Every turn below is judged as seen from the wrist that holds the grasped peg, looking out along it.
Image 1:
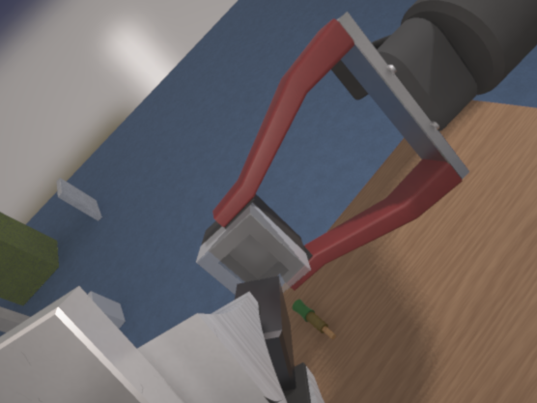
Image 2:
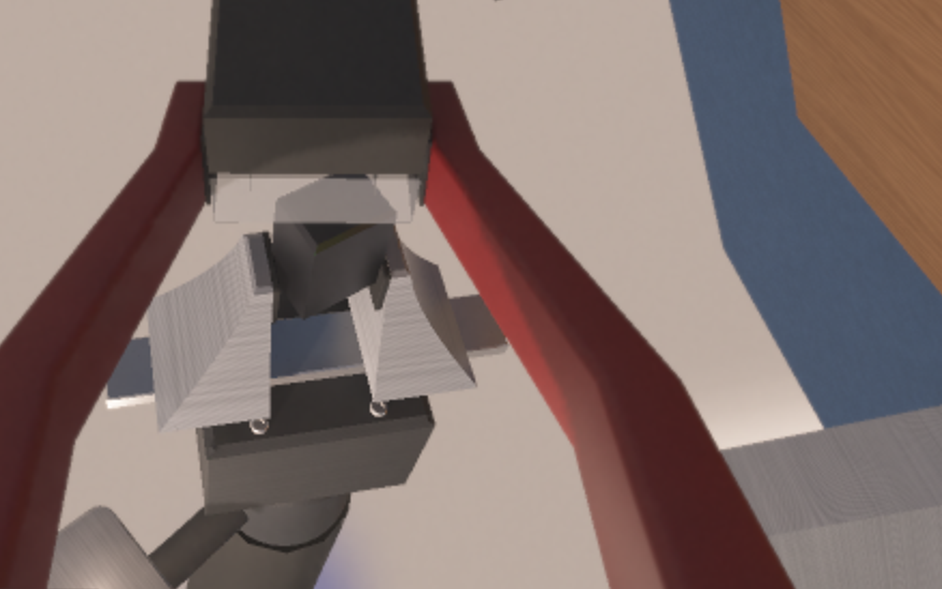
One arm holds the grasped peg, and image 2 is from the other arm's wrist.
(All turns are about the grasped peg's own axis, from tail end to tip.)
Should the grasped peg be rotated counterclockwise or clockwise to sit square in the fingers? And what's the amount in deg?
counterclockwise, 20.8°

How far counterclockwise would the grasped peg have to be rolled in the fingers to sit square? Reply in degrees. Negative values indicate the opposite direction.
20.8
